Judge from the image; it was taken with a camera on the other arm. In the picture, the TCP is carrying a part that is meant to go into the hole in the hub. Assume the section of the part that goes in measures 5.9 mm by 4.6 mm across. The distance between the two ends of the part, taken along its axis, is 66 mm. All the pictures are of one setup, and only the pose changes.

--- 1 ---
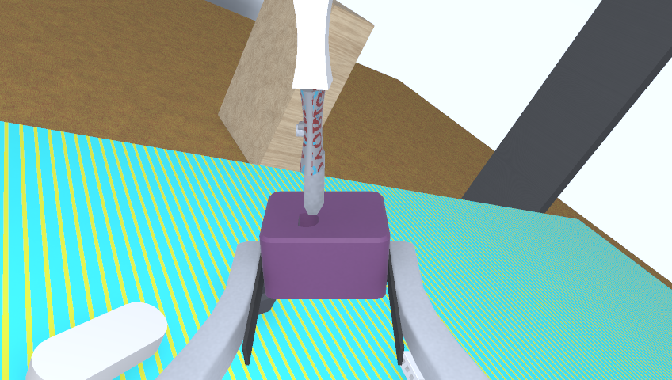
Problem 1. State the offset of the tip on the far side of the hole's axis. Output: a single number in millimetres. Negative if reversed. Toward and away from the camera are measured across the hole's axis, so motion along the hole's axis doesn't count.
-0.4
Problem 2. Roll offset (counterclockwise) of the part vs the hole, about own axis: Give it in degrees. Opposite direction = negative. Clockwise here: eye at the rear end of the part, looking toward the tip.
-6.2

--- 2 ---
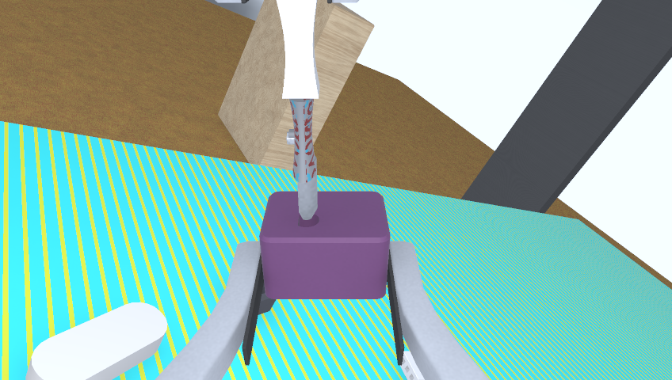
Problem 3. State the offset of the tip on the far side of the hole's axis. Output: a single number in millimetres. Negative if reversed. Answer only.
0.0
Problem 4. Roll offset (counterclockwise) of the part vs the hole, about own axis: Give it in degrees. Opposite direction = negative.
0.0
